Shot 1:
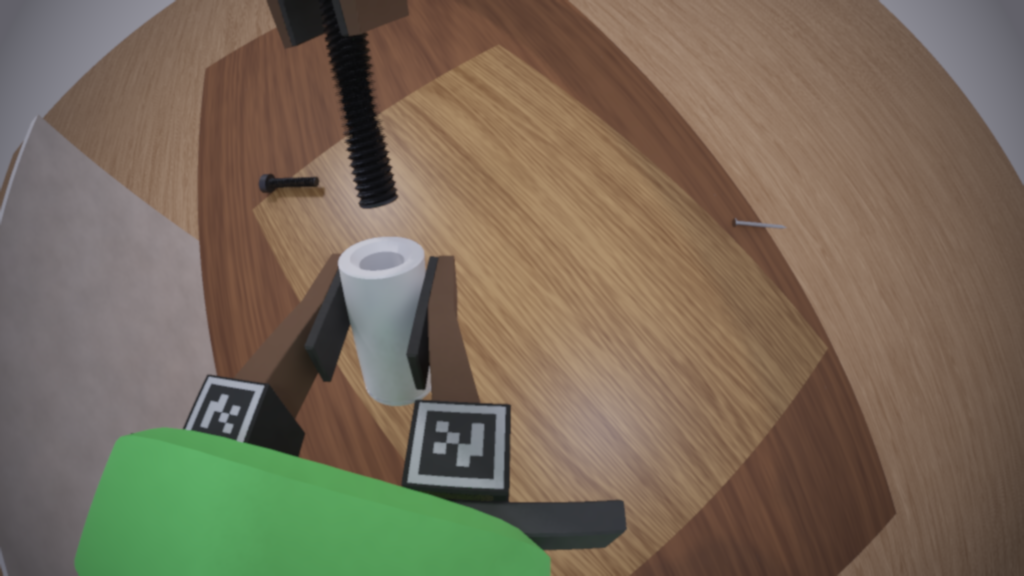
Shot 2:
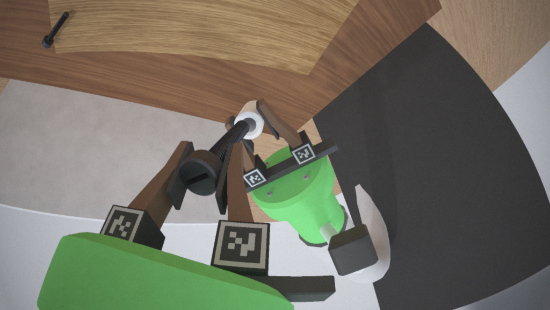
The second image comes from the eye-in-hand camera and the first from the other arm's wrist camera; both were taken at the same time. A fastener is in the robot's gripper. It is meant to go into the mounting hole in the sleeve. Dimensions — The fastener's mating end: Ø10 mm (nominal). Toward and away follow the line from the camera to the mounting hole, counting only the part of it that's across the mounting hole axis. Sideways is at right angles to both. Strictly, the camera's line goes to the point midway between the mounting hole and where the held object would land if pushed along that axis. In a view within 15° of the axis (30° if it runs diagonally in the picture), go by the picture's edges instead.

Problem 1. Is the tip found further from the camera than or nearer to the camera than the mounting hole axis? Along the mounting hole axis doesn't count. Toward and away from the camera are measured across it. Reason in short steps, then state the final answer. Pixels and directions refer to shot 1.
Shot 1: tip at (379, 202), mounting hole at (380, 254)
Shot 2: tip at (242, 126), mounting hole at (248, 125)
Let g be the gap along the axis, d the offset away from shot 1's camera, and s the offset to the right in shot 1
s ≈ 0.9 mm
In shot 1 it looks 12.4 mm out along the axis: 0.89 g + 0.45 d = 12.4
In shot 2 it looks -3.2 mm across the axis (right is positive): -0.95 d + 0.3 s = -3.2
Solving: g = 12.1 mm, d = 3.7 mm
Final answer: Further
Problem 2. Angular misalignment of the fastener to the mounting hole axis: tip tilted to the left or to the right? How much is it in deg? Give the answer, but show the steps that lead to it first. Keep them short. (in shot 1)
Tip at (379, 202)
30 mm back along its center line: (353, 77)
If it were straight, that would be at (371, 74)
The difference has a component of 18.6 px to the left
At about 4.56 px/mm, that's 18.6 / 4.56 = 4.1 mm
Its back end leans asin(4.1 / 30) = 8° that way, so its tip points to the right
Final answer: Right, 8 degrees
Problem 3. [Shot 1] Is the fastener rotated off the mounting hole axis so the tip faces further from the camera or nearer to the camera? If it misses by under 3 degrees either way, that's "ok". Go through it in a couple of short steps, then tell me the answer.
If it were straight, the fastener would be seen about 70° from end-on
It's seen about 76° from end-on
Its back end leans 76 - 70 = 6° further from the camera, so its tip points nearer to the camera
Final answer: Nearer
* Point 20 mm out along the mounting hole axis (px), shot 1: (372, 174)
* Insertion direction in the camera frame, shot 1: [-0.04, 0.85, 0.53]
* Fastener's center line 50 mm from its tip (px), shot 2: (211, 162)
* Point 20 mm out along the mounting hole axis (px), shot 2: (244, 135)
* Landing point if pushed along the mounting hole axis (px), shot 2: (245, 121)
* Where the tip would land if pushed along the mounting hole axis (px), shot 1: (383, 247)
